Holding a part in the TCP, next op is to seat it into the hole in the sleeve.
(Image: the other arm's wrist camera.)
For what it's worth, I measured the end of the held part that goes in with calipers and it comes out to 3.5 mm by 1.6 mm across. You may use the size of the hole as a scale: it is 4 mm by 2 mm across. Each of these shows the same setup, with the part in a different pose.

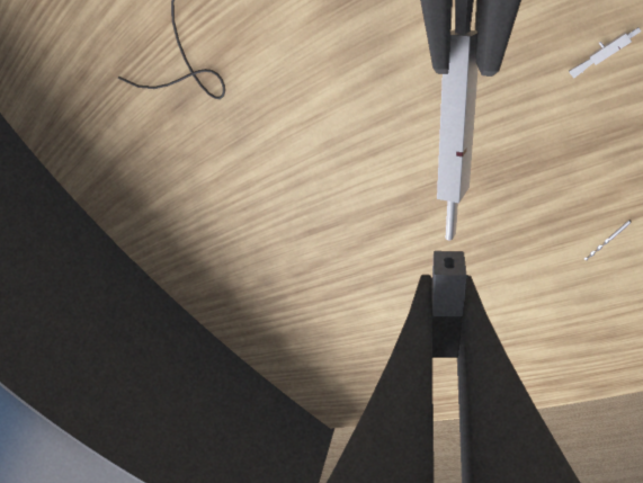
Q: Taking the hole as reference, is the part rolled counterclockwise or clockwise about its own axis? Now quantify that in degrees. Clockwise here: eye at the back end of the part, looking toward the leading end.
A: clockwise, 20°

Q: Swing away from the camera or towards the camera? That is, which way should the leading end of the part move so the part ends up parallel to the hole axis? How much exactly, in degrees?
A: 0°

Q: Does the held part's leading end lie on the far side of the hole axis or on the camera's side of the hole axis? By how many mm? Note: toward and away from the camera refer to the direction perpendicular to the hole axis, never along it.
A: far side, 2.5 mm

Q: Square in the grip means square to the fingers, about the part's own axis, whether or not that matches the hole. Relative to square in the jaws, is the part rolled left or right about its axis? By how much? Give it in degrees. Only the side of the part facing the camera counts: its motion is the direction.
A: left, 20°

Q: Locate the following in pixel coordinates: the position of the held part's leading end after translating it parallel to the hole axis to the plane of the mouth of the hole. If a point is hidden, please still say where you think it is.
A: (449, 255)

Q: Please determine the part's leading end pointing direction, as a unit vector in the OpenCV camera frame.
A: [-0.03, 0.84, 0.55]

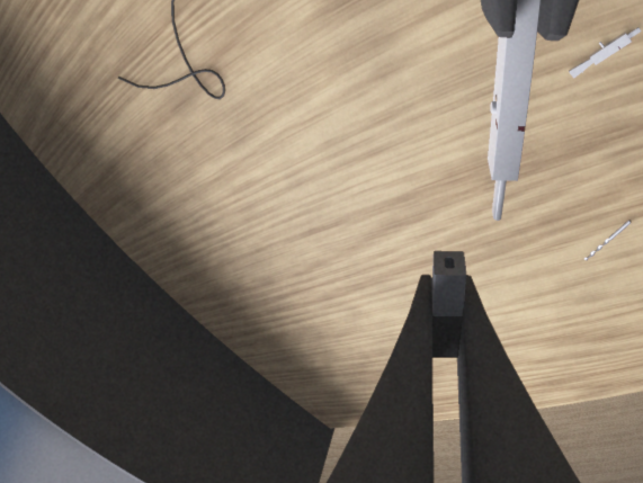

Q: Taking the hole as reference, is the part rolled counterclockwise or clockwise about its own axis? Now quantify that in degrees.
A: 0°

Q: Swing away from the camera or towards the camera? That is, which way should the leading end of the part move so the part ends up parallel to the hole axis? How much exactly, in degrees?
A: towards, 7°

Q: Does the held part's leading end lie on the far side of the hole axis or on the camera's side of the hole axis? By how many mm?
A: camera's side, 3.1 mm

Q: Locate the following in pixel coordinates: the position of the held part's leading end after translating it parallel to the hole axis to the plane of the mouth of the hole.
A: (489, 275)

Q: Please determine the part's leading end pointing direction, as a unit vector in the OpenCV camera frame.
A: [-0.02, 0.77, 0.64]

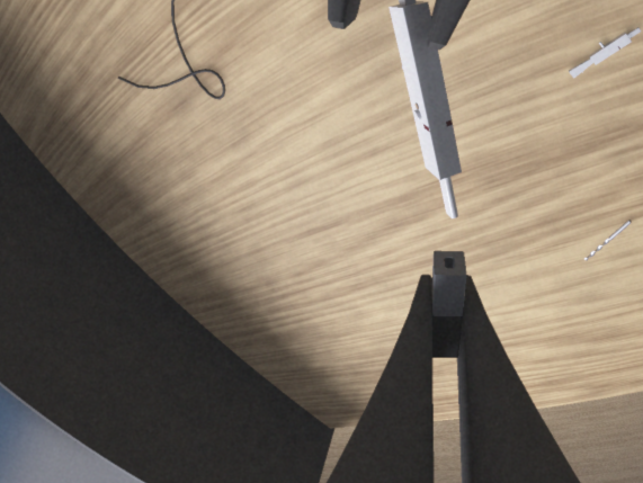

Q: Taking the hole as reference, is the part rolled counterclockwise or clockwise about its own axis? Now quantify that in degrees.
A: counterclockwise, 21°

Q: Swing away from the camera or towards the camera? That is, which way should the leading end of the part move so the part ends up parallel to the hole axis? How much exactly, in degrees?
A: towards, 2°

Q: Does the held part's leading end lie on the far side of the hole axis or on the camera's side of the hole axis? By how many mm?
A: far side, 1.1 mm

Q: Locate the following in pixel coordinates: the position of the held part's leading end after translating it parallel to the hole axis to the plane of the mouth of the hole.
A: (449, 259)

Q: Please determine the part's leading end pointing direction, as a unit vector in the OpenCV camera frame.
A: [0.19, 0.82, 0.55]

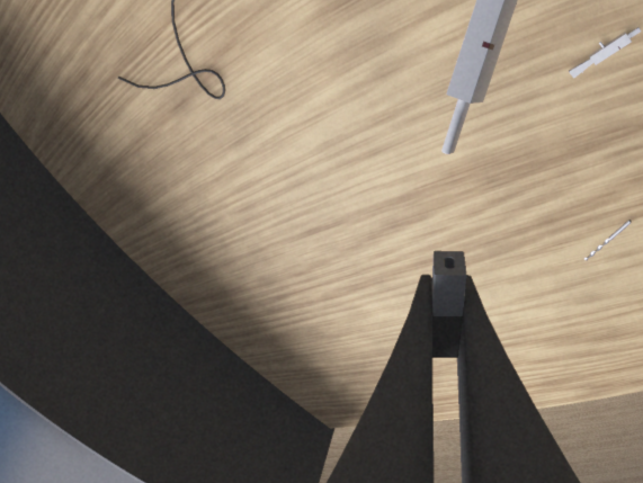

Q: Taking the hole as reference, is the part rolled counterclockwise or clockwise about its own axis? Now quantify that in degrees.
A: clockwise, 26°

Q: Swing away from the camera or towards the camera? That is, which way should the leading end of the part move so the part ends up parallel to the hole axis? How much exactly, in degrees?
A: away, 8°

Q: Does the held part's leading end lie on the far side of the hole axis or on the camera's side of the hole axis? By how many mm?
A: camera's side, 3.1 mm

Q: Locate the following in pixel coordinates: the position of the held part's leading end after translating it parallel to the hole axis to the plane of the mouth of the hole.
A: (441, 271)

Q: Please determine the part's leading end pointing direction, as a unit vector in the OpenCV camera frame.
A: [-0.29, 0.87, 0.41]

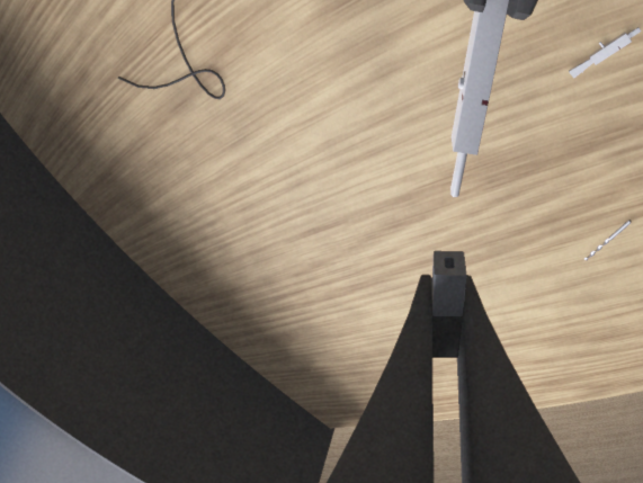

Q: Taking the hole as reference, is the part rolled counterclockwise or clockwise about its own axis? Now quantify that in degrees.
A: 0°

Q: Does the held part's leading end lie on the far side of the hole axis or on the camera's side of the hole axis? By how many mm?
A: far side, 2.1 mm

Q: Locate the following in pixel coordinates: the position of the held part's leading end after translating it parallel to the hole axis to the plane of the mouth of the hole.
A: (450, 256)

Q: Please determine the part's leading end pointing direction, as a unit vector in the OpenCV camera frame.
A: [-0.15, 0.83, 0.54]

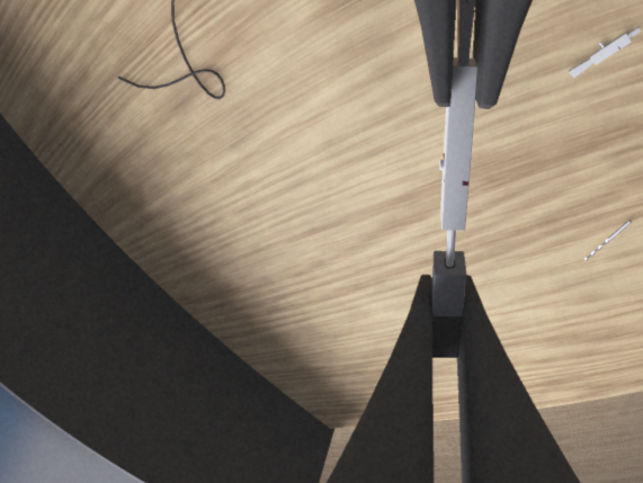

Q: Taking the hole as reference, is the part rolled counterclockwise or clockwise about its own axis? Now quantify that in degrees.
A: 0°

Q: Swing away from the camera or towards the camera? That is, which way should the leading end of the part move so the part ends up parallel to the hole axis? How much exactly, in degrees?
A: 0°

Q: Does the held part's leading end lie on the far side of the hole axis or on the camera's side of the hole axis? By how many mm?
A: 0.0 mm

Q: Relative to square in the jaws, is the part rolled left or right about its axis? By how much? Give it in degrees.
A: 0°

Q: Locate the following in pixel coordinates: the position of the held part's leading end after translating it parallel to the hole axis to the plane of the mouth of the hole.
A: (449, 262)

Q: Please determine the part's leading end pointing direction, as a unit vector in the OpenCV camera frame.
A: [-0.04, 0.84, 0.54]

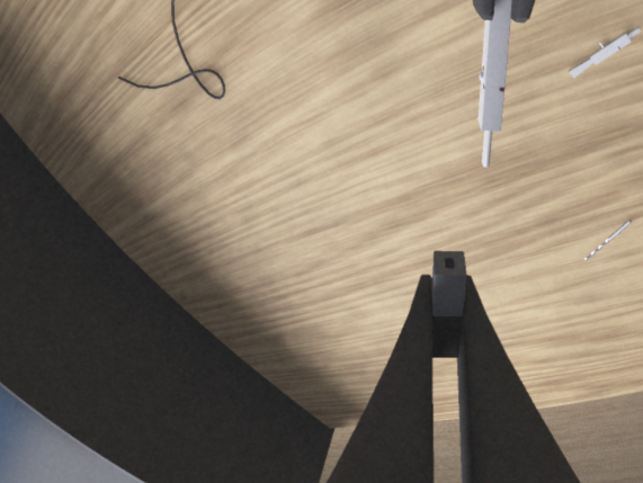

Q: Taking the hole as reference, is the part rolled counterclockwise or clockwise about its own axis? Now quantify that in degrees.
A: 0°

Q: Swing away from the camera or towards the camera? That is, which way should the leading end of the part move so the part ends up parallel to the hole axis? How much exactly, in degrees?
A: towards, 1°

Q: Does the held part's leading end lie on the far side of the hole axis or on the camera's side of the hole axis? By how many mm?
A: far side, 25.5 mm

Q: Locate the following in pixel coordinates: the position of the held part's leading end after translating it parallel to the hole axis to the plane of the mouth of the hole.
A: (481, 205)

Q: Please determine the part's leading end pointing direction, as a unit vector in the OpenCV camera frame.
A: [-0.03, 0.83, 0.56]

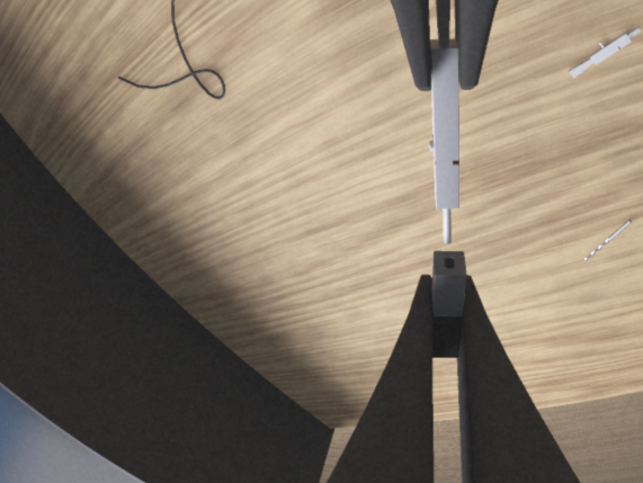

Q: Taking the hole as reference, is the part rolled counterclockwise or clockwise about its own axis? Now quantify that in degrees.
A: counterclockwise, 1°

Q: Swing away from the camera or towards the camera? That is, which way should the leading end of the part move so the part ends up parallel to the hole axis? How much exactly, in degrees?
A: towards, 4°

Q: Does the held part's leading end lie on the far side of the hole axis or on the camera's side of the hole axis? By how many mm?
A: far side, 4.0 mm

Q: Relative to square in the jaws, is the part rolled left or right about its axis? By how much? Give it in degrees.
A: right, 1°

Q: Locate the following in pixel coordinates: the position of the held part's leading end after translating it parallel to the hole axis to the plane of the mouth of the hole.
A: (446, 251)

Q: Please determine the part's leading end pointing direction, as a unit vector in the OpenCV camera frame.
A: [0.03, 0.80, 0.59]
